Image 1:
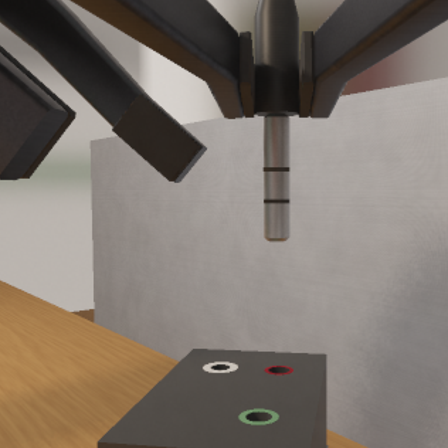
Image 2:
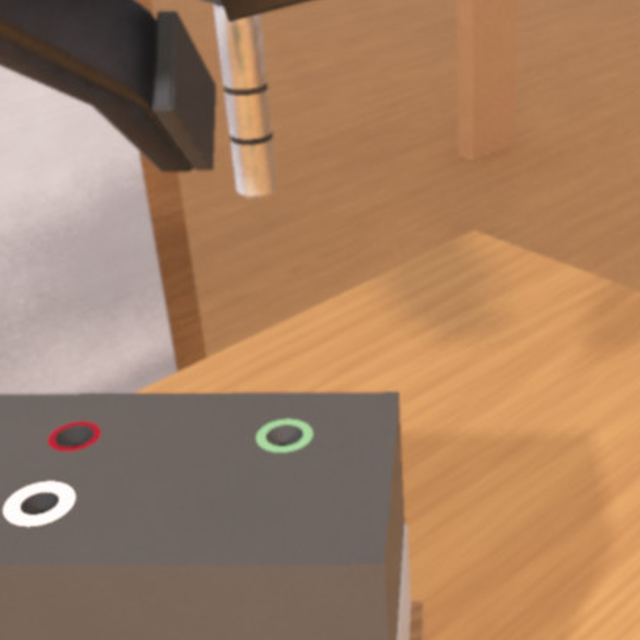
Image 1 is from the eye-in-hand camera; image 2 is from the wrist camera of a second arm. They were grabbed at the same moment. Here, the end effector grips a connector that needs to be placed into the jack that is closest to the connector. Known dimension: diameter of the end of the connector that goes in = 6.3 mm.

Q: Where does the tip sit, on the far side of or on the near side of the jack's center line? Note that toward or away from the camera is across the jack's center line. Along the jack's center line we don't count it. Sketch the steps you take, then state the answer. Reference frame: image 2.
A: Image 2: tip at (258, 193), jack at (284, 435)
Image 1: tip at (276, 240), jack at (258, 416)
Let g be the gap along the axis, d the offset away from image 2's camera, and s the offset to the right in image 2
s ≈ 0.2 mm
In image 2 it looks 38.0 mm out along the axis: 0.82 g + 0.57 d = 38.0
In image 1 it looks 4.5 mm across the axis (right is positive): 1.0 d + 0.03 s = 4.5
Solving: g = 43.2 mm, d = 4.5 mm
Final answer: Far side

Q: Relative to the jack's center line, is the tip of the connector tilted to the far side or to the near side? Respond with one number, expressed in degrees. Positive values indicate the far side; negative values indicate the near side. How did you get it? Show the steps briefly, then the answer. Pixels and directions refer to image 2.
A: If it were straight, the connector would be seen about 68° from end-on
It's seen about 68° from end-on
Its tail end leans 68 - 68 = 0°
Final answer: 0
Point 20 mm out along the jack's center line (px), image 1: (258, 336)
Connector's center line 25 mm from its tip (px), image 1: (276, 135)
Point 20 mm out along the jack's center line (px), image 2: (273, 336)
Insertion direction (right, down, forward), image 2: [0.02, 0.85, 0.53]
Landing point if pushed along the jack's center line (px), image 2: (284, 421)
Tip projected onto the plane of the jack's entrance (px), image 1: (277, 416)
